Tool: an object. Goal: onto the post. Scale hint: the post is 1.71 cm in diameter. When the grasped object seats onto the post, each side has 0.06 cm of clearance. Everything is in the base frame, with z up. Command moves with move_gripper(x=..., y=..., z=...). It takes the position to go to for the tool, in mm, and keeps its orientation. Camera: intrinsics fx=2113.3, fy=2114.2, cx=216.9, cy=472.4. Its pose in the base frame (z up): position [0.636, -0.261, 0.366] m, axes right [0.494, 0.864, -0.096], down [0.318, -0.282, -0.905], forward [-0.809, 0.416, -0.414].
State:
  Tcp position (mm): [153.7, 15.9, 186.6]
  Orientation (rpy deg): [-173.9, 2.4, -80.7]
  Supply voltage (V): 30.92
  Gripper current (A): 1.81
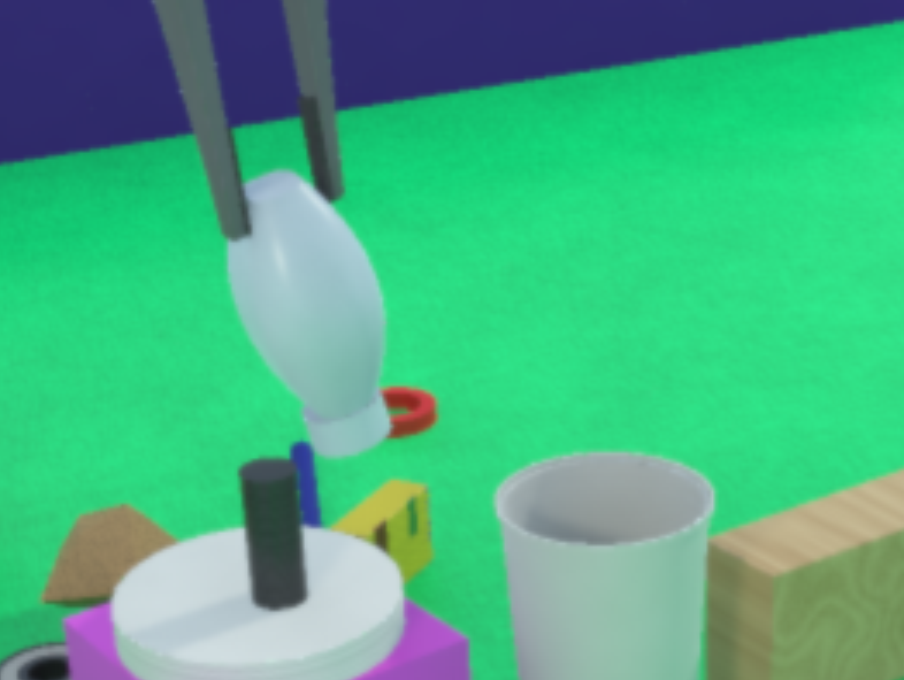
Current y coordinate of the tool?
15.9 mm
